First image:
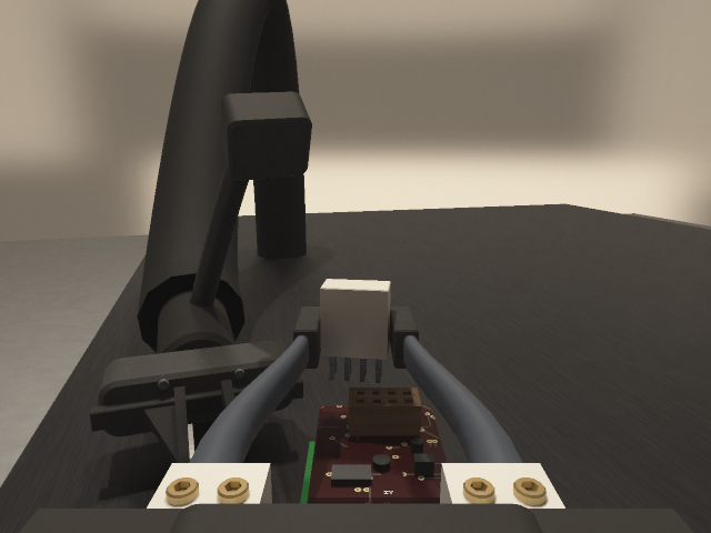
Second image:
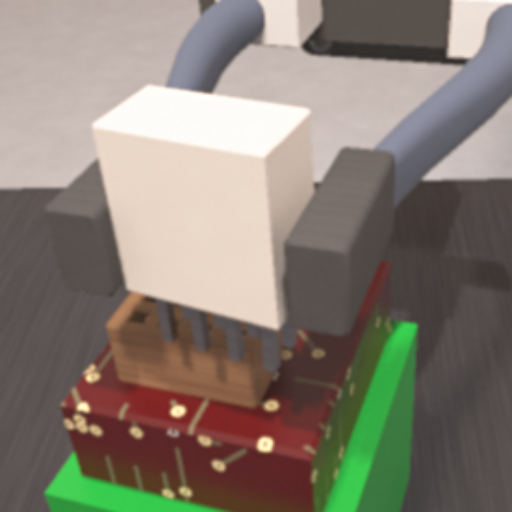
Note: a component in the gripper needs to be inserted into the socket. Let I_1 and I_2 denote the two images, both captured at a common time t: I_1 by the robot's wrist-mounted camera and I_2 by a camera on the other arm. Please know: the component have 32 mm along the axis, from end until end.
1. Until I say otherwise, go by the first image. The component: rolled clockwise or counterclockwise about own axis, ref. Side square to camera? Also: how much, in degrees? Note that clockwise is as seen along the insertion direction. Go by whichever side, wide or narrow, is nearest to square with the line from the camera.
clockwise, 7 degrees
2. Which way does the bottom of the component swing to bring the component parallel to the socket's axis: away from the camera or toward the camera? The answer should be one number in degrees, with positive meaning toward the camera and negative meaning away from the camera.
0
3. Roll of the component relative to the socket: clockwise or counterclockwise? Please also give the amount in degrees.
clockwise, 7 degrees
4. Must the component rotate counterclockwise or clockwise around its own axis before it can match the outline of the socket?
counterclockwise
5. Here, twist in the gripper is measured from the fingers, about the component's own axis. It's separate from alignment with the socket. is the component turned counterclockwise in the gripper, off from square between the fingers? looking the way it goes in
no
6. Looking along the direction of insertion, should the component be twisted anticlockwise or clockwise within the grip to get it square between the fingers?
anticlockwise
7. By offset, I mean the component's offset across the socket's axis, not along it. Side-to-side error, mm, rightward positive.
-9 mm
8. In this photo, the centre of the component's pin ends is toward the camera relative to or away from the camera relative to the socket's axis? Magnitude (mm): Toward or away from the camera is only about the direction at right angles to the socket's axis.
away, 7 mm
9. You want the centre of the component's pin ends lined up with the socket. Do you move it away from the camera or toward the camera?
toward
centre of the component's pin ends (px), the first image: (355, 377)
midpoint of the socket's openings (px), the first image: (384, 396)
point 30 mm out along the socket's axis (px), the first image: (385, 307)
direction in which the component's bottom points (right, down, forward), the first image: [0.00, 0.97, 0.22]
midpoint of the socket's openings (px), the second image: (193, 313)
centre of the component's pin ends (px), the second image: (229, 340)
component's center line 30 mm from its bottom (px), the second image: (202, 133)
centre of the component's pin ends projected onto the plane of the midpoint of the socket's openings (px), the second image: (231, 357)
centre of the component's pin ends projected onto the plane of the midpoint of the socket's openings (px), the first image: (355, 385)
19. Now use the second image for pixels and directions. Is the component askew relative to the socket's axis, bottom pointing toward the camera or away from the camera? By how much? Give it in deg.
0 degrees
